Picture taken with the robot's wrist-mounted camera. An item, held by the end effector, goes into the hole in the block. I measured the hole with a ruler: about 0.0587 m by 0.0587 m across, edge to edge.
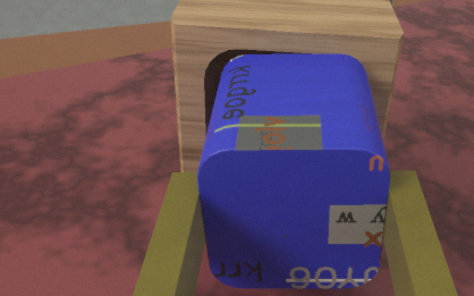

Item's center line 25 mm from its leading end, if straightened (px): (294, 154)
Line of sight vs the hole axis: 29 deg
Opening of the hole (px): (281, 124)
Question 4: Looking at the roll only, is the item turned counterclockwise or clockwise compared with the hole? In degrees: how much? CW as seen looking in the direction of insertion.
4 deg counterclockwise
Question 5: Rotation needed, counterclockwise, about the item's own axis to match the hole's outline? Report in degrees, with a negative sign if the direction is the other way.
-4
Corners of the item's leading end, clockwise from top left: (218, 54), (369, 53), (359, 176), (230, 177)
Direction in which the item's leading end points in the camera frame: [0.00, -0.61, 0.79]
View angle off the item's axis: 29 deg
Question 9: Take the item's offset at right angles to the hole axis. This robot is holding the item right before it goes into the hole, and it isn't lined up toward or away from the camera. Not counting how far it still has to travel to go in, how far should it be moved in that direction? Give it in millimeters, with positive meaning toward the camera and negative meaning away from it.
-2 mm
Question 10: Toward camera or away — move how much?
2 mm away from the camera.
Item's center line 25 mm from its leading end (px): (294, 155)
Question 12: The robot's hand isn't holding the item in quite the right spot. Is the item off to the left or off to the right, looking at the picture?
It's off to the right.
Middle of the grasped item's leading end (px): (294, 120)
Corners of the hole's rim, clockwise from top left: (202, 46), (366, 57), (346, 189), (207, 182)
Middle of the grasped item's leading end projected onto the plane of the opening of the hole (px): (294, 119)
